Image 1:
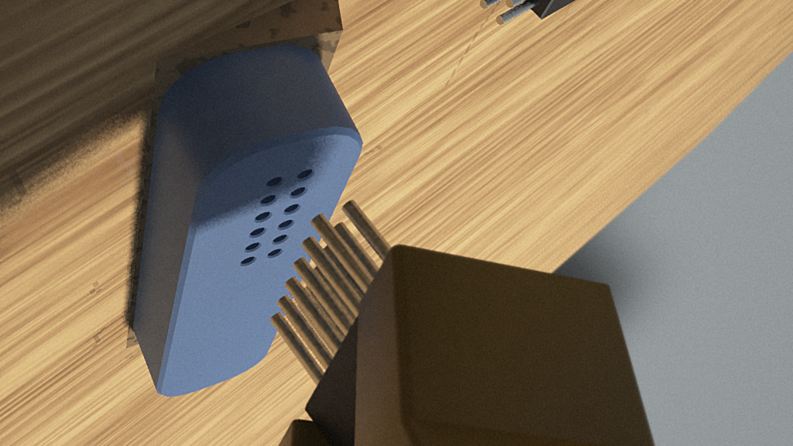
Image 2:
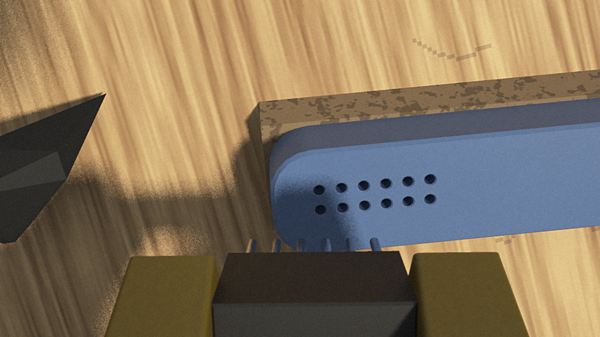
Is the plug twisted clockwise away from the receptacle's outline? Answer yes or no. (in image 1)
Yes

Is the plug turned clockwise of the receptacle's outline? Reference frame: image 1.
Yes.

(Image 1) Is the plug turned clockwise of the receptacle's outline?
Yes.

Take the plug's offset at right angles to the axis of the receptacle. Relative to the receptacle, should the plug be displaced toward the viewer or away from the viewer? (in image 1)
Away from the viewer

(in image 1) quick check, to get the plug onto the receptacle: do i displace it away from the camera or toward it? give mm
away from the camera, 11.2 mm

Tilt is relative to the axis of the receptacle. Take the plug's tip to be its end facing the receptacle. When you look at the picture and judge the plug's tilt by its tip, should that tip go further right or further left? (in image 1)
The tip should go further right.

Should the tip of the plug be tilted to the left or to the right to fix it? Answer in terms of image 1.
The tip should be tilted to the right.

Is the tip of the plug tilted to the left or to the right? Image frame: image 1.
The tip is tilted to the left.
